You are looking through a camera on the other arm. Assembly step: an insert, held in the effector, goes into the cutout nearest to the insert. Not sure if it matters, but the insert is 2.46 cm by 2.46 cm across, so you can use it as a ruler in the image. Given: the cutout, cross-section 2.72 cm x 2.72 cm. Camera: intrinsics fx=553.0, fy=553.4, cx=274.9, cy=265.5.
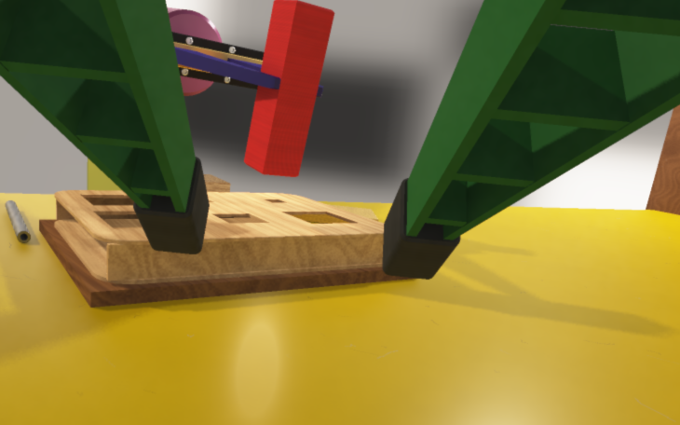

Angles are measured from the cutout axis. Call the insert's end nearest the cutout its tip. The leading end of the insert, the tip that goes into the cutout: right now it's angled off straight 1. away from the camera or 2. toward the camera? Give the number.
1
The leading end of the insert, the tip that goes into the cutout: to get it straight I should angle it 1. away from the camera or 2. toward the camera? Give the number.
2
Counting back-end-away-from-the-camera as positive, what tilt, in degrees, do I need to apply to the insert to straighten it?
5 degrees
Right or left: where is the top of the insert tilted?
right
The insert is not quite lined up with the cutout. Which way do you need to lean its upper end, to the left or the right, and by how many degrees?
To the left, 6°
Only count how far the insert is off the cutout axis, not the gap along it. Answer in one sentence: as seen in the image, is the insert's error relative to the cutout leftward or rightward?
Its error is rightward.
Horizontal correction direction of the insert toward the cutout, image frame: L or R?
L
